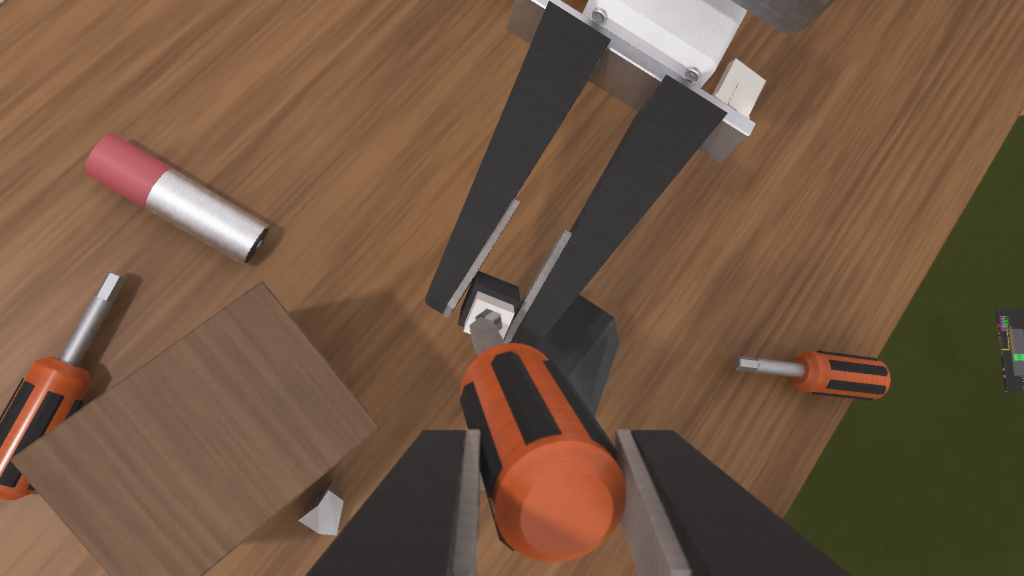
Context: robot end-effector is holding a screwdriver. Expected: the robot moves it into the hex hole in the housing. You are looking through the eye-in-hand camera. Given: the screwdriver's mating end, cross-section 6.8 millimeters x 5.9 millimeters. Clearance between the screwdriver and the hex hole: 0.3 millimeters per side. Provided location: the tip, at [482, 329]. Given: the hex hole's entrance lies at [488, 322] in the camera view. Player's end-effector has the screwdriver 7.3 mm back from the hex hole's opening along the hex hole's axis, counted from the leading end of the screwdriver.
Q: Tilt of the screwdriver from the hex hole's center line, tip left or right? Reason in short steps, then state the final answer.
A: Tip at [482, 329]
50 mm back along its center line: [521, 415]
If it were straight, that would be at [477, 402]
The difference has a component of 44.4 px right
At about 5.62 px/mm, that's 44.4 / 5.62 = 7.9 mm
Its rear end leans asin(7.9 / 50) = 9° that way, so its tip points left
So: left
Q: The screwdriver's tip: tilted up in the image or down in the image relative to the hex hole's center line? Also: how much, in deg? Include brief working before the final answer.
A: Tip at [482, 329]
50 mm back along its center line: [521, 415]
If it were straight, that would be at [477, 402]
The difference has a component of 14.3 px down in the image
At about 5.31 px/mm, that's 14.3 / 5.31 = 2.7 mm
Its rear end leans asin(2.7 / 50) = 3° that way, so its tip points up in the image
So: 3 deg up
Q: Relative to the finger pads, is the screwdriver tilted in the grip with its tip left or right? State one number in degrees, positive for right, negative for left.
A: -9
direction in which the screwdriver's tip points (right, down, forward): [-0.18, -0.25, 0.95]
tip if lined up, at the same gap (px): [488, 330]
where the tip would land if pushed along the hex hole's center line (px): [482, 321]
